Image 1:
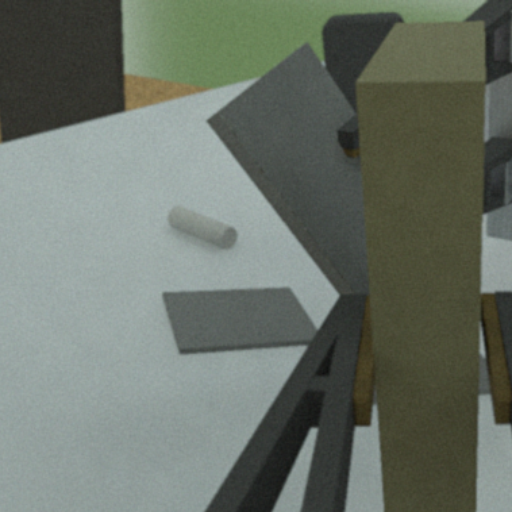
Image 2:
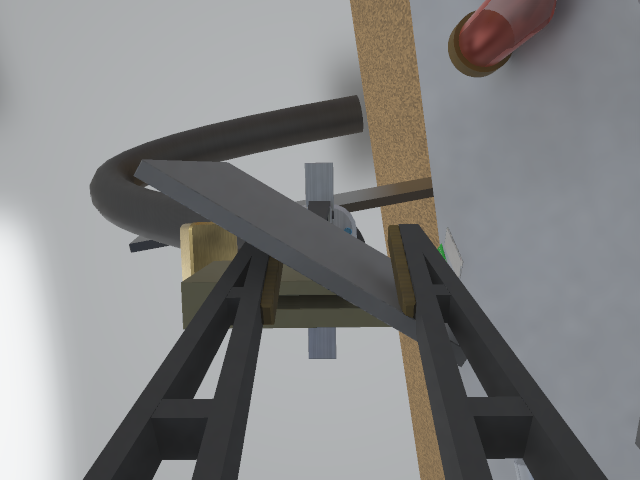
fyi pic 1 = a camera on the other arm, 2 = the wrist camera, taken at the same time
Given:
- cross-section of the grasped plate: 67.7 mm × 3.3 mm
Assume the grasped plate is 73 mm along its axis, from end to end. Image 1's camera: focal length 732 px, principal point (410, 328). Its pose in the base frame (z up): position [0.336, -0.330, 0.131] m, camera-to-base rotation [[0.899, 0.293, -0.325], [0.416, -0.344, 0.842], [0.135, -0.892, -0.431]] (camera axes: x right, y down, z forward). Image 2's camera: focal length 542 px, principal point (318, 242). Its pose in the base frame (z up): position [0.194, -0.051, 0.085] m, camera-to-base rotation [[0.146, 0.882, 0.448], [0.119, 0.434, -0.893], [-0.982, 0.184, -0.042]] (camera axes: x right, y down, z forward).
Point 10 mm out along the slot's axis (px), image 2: (320, 309)
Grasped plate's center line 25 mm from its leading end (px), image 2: (316, 232)
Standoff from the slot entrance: 0.4 mm
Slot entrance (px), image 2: (321, 301)
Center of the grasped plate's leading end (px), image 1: (317, 255)
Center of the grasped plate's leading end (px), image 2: (319, 222)

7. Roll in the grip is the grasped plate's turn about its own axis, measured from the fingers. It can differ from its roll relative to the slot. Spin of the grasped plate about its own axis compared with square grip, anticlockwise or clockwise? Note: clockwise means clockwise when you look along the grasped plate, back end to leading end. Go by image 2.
Clockwise
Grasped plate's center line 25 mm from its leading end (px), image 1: (340, 209)
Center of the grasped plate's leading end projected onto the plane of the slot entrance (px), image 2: (320, 222)
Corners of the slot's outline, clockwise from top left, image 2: (213, 296), (430, 293), (430, 307), (213, 310)

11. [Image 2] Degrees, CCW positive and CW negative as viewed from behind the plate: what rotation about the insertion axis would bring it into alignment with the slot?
32°

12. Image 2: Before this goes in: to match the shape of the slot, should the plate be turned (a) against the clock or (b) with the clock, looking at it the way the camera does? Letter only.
a
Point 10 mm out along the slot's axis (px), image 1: (440, 236)
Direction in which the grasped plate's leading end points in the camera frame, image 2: [0.04, -0.14, 0.99]
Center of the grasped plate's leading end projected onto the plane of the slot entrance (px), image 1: (316, 256)

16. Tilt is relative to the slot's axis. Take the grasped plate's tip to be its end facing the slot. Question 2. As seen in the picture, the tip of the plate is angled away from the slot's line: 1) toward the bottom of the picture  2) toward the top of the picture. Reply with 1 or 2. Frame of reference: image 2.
2
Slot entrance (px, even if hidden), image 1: (438, 256)

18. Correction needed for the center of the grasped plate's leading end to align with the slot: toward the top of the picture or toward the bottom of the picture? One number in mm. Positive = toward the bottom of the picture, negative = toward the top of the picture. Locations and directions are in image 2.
25.3
